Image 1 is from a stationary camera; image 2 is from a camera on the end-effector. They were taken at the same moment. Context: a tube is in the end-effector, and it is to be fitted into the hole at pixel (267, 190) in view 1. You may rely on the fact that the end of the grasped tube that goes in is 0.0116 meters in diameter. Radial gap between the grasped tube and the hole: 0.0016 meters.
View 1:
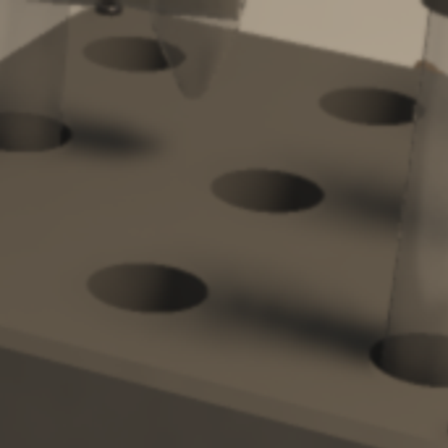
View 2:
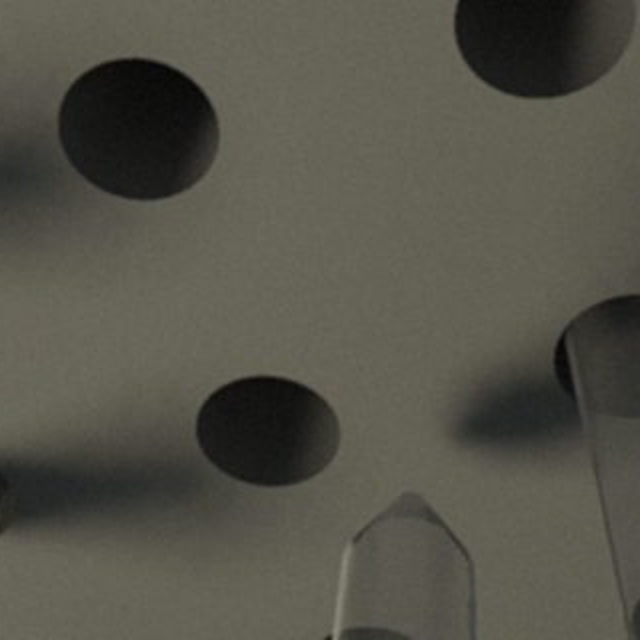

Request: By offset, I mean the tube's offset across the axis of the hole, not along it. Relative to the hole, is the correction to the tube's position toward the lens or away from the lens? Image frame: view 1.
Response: Toward the lens

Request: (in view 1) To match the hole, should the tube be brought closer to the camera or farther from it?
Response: Closer

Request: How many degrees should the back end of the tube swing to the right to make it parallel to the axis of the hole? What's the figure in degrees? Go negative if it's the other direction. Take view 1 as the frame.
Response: 3

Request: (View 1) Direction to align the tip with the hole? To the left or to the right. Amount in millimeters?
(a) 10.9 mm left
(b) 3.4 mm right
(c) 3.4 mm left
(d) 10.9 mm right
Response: d

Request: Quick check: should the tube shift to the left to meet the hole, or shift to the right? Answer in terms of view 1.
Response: It should shift to the right.

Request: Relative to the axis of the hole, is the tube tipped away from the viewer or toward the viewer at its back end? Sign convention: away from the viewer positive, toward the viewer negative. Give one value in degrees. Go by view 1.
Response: -10

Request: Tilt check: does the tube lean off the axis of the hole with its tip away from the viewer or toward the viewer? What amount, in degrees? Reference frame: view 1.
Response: away, 10 deg
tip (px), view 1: (193, 93)
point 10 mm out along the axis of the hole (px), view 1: (275, 117)
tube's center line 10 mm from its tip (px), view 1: (195, 24)
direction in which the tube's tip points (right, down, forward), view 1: [0.04, 0.75, 0.66]
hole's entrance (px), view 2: (267, 432)
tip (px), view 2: (411, 503)
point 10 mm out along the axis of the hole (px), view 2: (261, 503)
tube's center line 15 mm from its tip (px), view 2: (406, 607)
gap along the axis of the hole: 9.0 mm
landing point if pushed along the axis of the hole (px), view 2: (408, 439)
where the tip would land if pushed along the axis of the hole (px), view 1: (187, 158)
